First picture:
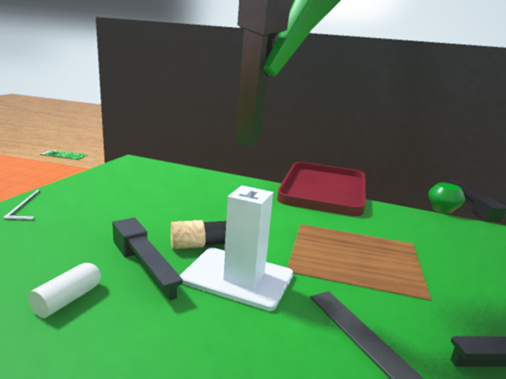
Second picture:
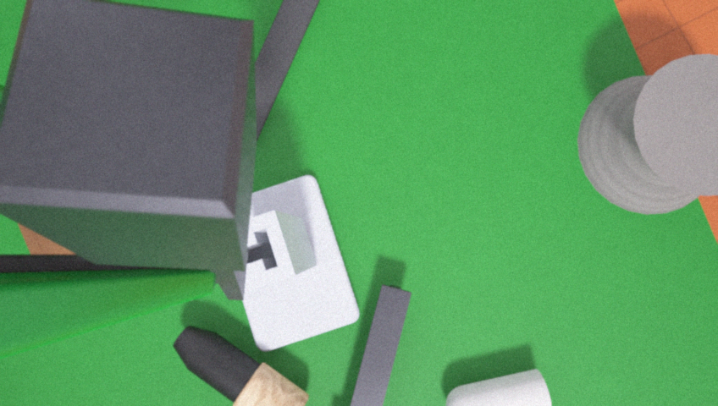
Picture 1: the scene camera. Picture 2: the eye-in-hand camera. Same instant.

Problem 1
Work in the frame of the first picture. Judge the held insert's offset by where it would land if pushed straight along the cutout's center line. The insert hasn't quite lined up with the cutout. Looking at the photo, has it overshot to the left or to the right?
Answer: It has overshot to the left.

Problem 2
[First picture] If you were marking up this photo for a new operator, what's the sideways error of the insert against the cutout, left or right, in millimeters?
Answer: Left, 3.4 mm

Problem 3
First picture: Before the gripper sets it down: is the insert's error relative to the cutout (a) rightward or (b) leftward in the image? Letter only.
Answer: b

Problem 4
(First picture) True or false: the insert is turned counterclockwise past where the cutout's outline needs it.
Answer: False

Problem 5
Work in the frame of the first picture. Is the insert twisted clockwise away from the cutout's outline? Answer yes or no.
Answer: Yes

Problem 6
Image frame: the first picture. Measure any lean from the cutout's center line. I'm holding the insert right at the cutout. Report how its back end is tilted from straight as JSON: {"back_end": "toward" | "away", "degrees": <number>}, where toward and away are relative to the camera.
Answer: {"back_end": "toward", "degrees": 18}

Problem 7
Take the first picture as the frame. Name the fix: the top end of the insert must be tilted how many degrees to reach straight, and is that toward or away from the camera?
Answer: 18 degrees away from the camera

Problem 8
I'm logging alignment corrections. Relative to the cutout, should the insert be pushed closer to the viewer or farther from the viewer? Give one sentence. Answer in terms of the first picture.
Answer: It should be pushed closer to the viewer.

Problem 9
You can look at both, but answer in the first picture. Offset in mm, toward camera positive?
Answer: -2.5 mm

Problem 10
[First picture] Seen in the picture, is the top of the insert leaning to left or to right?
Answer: right

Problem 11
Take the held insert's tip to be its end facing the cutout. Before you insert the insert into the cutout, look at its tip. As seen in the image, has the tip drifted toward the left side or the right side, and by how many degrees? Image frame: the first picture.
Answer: The left side, 2 degrees
